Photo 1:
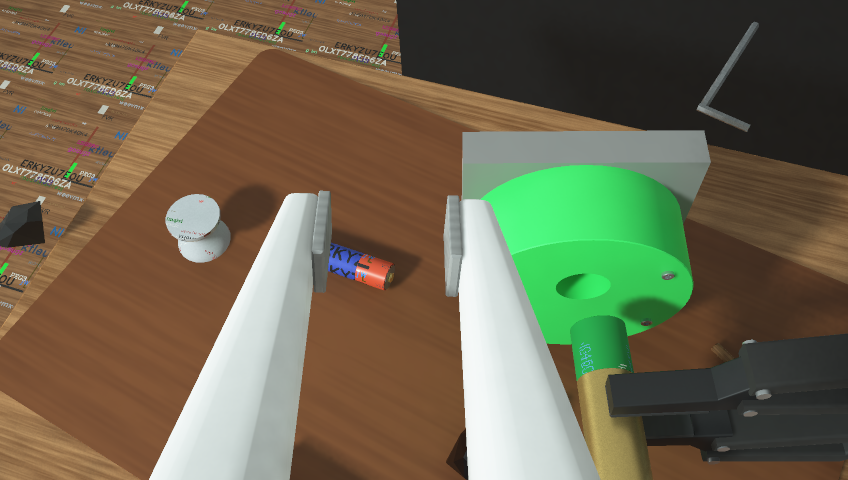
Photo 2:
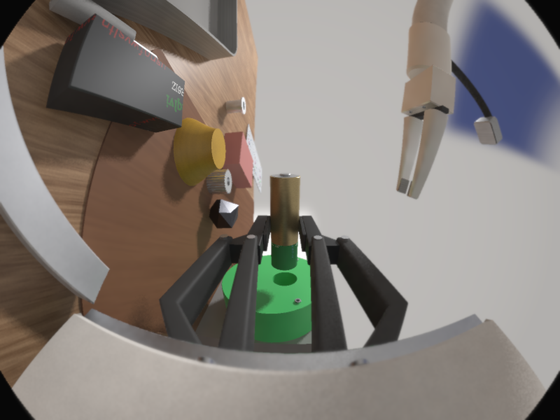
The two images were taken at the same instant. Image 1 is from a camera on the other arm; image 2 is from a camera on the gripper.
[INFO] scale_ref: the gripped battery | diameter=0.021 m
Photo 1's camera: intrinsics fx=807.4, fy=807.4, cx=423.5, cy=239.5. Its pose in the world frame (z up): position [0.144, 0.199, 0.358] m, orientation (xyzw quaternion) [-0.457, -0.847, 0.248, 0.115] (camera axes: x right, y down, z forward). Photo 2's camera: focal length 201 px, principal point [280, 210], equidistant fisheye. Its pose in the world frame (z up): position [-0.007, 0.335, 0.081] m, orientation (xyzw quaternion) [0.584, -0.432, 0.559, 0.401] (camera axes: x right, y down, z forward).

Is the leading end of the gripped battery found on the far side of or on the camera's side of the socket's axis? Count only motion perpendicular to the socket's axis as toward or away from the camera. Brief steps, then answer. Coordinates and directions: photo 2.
Photo 2: tip at [284, 263], socket at [284, 278]
Photo 1: tip at [597, 327], socket at [583, 286]
Let g be the gap along the axis, d the offset away from photo 2's camera, and s the offset to the right in photo 2
s ≈ -0.2 mm
In photo 2 it looks 12.4 mm out along the axis: 0.82 g + 0.57 d = 12.4
In photo 1 it looks 3.9 mm across the axis (right is positive): -0.99 d + 0.14 s = 3.9
Solving: g = 17.9 mm, d = -4.0 mm
Answer: camera's side
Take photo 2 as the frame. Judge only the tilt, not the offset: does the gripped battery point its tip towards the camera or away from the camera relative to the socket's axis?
away
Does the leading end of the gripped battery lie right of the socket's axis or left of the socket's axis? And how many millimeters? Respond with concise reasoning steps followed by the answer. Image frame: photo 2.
Tip at [284, 263], socket at [284, 278]
Gap along the axis ≈ 17.8 mm
Pushed straight in, it lands at [284, 281]
Its miss has a component of 0.2 px left
Scale that way ≈ 1.17 px/mm
Offset = 0.2 / 1.17 = 0.2 mm
Answer: left, 0.2 mm
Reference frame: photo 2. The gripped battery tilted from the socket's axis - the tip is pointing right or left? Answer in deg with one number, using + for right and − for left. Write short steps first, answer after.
Tip at [284, 263]
50 mm back along its center line: [284, 203]
If it were straight, that would be at [282, 202]
The difference has a component of 2.1 px right
At about 1.39 px/mm, that's 2.1 / 1.39 = 1.5 mm
Its tail end leans asin(1.5 / 50) = 2° that way, so its tip points left
Answer: -2
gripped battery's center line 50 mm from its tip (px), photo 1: [617, 455]
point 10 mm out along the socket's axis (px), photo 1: [585, 309]
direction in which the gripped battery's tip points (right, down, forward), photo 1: [-0.02, -0.83, 0.55]
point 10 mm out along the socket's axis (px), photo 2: [284, 269]
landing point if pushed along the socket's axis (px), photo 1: [593, 286]
